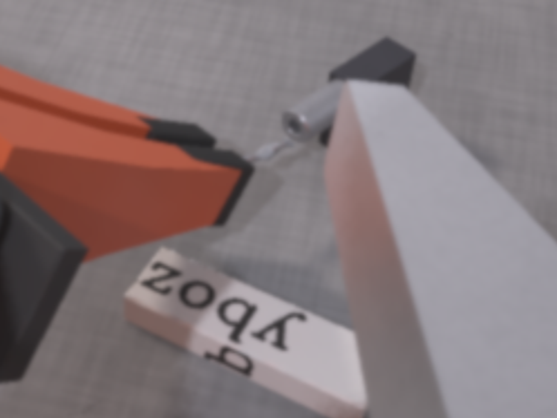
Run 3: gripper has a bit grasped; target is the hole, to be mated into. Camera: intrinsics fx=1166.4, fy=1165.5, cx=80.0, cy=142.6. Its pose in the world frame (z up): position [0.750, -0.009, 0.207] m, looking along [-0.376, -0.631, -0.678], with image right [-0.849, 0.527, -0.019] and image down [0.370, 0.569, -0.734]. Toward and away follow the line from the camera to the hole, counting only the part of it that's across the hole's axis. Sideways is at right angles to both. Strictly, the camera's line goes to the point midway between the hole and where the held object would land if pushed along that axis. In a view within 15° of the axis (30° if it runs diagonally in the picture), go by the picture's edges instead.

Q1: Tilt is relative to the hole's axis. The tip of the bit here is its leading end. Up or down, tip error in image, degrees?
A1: Down 7°
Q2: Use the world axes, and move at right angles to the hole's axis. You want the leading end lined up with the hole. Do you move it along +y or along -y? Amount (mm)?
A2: 2.6 mm -y
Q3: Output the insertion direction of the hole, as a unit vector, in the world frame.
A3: [-0.99, -0.14, 0.00]
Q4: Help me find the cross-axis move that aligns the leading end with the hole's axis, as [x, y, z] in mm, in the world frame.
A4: [0.4, -2.6, 0.5]
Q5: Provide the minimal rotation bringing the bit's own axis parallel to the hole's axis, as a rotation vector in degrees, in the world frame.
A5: [-1, 5, 5]
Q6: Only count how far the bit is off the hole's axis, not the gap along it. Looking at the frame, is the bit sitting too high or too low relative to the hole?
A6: Too low
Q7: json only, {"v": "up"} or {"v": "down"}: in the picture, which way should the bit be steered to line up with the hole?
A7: {"v": "up"}
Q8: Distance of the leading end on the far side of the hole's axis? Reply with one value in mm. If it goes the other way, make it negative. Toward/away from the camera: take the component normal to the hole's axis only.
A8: -1.0
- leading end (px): x=289, y=142
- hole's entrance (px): x=294, y=127
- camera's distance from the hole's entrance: 28.4 cm
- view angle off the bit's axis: 53 degrees
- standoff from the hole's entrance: 4.3 mm
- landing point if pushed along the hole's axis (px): x=302, y=134
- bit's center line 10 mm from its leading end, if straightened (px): x=260, y=161
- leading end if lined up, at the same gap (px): x=281, y=135
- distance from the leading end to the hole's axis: 2.7 mm
